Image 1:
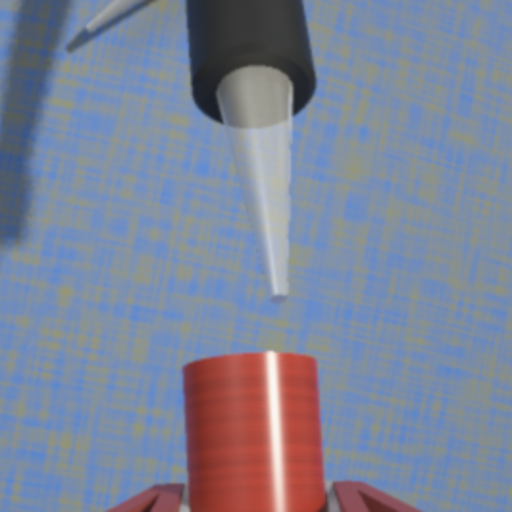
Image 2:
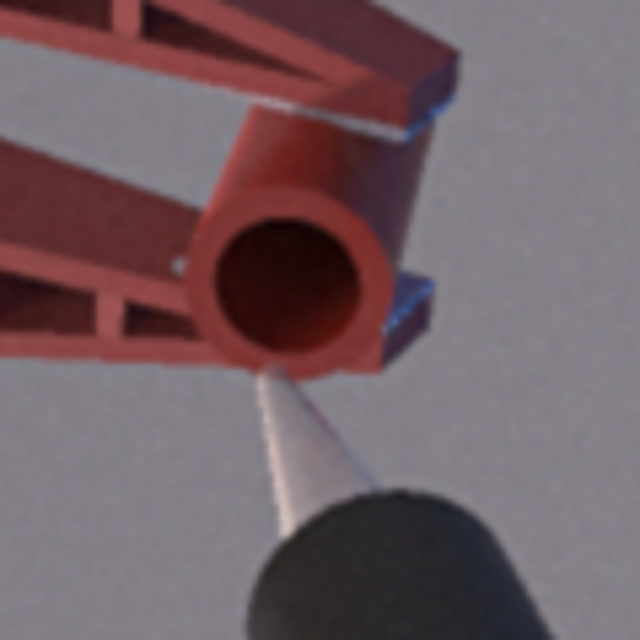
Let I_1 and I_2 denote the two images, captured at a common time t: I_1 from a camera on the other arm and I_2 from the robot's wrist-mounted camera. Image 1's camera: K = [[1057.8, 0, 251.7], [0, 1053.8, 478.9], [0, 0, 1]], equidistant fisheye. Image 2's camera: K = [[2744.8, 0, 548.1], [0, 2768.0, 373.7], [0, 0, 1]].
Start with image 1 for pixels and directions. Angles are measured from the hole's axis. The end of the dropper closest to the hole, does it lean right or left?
It leans right.

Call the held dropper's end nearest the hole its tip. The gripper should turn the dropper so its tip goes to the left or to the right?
So the tip goes to the left.

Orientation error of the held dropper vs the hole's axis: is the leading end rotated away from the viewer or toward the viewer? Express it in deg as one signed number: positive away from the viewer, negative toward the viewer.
-19
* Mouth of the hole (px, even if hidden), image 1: x=249, y=365
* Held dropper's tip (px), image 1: x=278, y=298
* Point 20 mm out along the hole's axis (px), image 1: x=240, y=205
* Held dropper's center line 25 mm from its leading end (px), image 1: x=260, y=142
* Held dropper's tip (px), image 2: x=271, y=377
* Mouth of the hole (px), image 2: x=287, y=286
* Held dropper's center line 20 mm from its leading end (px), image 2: x=329, y=500
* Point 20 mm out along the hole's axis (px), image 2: x=249, y=400
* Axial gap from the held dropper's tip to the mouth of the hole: 8.0 mm
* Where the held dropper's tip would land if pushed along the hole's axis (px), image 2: x=285, y=333
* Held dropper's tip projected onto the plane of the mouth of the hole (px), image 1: x=282, y=363

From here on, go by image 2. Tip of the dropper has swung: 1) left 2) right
1

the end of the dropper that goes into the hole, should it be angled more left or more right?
right
